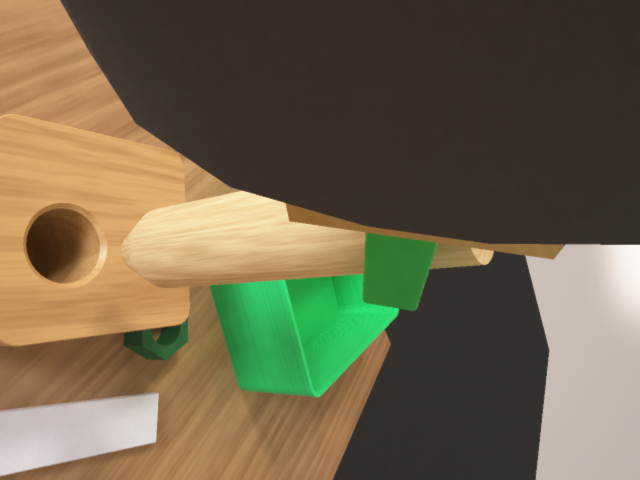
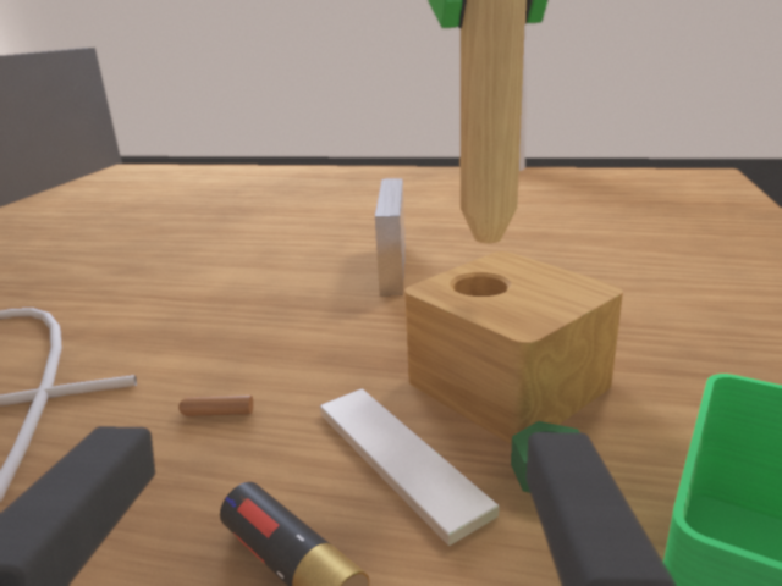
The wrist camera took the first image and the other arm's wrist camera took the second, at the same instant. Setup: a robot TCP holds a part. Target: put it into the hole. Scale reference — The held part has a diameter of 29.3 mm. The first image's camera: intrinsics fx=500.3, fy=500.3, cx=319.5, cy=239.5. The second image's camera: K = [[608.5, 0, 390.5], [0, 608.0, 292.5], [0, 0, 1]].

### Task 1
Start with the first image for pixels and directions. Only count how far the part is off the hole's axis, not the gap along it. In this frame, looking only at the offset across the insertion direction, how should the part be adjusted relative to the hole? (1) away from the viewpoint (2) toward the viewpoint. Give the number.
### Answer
2
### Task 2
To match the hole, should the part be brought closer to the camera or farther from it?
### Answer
Closer
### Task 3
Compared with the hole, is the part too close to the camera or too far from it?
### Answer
Too far
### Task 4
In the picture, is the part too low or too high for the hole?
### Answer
It's too low in the picture.
